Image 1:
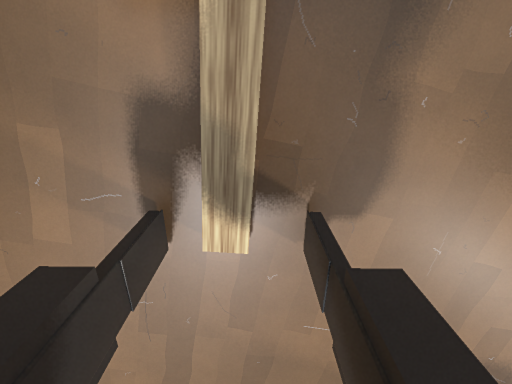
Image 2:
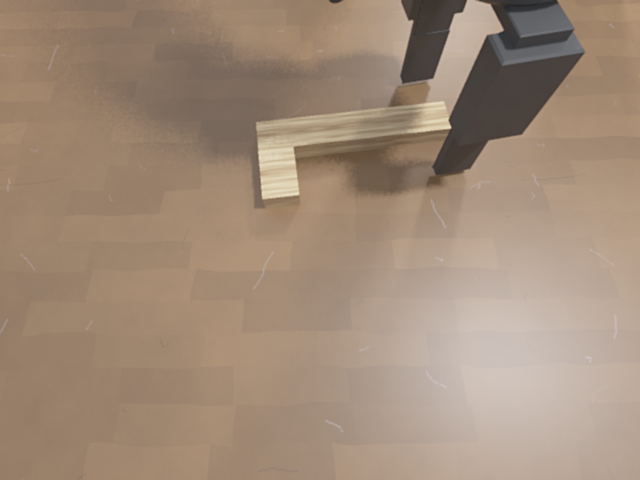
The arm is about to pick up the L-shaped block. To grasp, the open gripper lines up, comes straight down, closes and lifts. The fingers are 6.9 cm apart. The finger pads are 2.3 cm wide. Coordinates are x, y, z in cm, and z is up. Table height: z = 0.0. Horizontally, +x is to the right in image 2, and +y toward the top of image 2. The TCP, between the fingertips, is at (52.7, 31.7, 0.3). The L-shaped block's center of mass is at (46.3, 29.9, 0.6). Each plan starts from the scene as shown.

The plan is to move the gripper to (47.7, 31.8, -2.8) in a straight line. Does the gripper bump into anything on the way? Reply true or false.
true

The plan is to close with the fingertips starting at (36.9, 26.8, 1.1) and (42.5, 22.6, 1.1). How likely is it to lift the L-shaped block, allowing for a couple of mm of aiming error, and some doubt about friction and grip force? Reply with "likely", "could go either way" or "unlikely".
unlikely

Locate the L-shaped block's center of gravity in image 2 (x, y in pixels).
(337, 141)

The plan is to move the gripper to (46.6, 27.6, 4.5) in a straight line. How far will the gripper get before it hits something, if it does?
All the way

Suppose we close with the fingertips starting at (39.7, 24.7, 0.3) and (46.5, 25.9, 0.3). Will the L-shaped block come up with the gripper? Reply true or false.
true

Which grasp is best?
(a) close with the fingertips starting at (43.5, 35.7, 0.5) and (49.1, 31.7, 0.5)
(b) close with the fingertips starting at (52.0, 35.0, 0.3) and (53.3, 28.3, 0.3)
(b)

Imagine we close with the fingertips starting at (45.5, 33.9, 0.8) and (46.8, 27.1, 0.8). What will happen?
It's held firmly, and lifts cleanly.

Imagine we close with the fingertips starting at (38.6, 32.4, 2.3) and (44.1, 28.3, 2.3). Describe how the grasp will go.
The fingers miss it, and close on air.

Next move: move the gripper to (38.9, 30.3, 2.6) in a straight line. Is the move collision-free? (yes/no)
yes

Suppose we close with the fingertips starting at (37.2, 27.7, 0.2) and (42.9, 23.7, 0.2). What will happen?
A finger catches its edge, and pushes it aside.

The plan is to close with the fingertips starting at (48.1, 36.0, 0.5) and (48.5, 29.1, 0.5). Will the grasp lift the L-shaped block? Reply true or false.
true

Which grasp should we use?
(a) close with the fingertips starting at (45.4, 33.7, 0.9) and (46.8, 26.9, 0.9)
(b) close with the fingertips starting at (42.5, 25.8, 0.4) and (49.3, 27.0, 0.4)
(a)

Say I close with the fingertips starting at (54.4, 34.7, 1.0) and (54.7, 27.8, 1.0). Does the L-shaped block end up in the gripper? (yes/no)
no
